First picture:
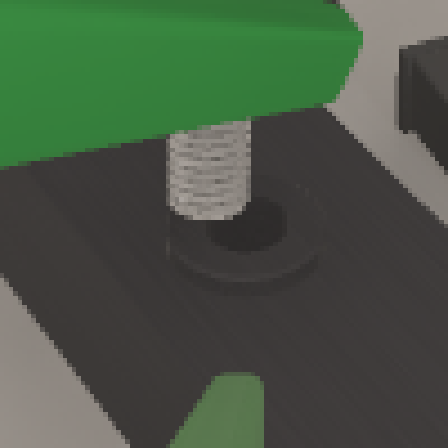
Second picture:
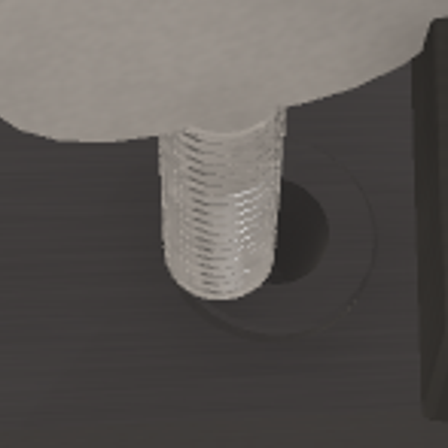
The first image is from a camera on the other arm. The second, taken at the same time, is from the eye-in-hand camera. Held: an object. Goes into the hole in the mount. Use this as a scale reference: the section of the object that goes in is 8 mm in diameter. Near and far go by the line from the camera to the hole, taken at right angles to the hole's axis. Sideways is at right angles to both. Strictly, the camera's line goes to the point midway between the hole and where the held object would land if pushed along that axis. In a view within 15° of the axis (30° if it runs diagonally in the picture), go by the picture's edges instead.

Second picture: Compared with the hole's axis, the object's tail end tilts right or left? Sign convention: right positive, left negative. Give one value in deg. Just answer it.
-9

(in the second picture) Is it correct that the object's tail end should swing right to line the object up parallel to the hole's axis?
Yes

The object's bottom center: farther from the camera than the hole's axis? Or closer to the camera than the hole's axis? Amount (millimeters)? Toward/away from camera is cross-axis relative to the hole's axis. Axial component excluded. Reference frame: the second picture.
Closer, 3.4 mm

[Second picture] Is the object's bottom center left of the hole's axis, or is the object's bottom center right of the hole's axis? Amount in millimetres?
Left, 2.9 mm

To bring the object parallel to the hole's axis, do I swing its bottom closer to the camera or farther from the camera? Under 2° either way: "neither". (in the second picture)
Farther

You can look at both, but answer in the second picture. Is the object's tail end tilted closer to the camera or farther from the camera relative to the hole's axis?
Farther

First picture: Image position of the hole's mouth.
(246, 223)

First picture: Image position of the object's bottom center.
(207, 200)

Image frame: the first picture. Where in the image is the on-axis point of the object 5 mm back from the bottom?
(208, 155)

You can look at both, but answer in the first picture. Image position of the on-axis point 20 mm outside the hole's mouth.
(242, 55)

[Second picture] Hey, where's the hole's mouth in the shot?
(272, 230)

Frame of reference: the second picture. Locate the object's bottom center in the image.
(219, 252)

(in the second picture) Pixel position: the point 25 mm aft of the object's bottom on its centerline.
(223, 60)

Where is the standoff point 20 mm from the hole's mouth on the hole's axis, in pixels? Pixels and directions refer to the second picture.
(325, 113)

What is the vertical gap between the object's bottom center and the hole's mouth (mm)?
0.7 mm

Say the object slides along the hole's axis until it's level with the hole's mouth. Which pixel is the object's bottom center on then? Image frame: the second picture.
(218, 255)

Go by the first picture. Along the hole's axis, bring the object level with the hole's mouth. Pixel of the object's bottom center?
(208, 205)

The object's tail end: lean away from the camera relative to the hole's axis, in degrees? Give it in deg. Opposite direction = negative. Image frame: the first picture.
9

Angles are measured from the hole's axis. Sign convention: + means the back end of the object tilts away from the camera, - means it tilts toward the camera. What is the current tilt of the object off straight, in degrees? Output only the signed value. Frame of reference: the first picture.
+9
